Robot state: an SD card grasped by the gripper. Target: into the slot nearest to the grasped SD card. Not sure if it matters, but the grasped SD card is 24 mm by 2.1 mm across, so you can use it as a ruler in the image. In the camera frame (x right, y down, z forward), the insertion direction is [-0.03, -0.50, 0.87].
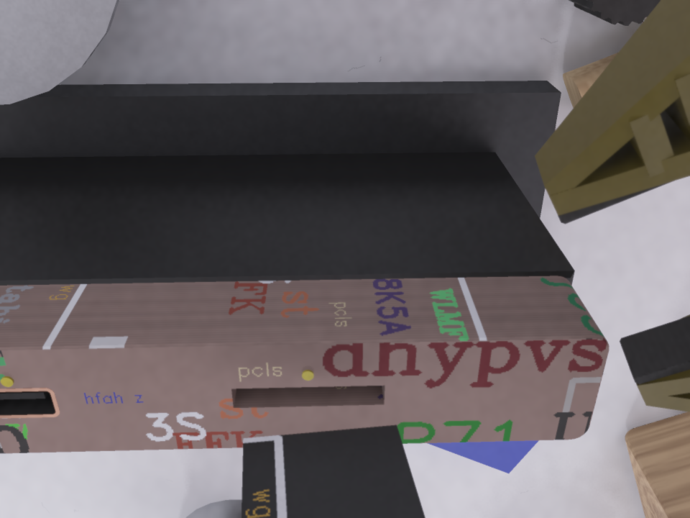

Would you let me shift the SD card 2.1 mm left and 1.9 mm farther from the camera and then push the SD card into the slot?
No. Swing the SD card's tail end 5° left and 5° farther from the camera, pivoting on its leading end. Then make that move, and guide it straight in.

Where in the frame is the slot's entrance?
(308, 396)

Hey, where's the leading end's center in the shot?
(321, 436)

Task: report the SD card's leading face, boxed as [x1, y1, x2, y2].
[243, 423, 396, 448]

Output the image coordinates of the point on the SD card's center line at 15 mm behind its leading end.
(331, 509)

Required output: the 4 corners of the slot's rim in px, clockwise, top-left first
(231, 388), (384, 385), (384, 404), (233, 408)

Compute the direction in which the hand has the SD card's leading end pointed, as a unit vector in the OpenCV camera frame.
[-0.12, -0.41, 0.90]

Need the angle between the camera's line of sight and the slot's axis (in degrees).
42°

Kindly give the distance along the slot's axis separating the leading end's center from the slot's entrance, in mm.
11.1 mm

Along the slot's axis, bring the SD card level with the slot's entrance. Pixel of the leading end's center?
(320, 388)
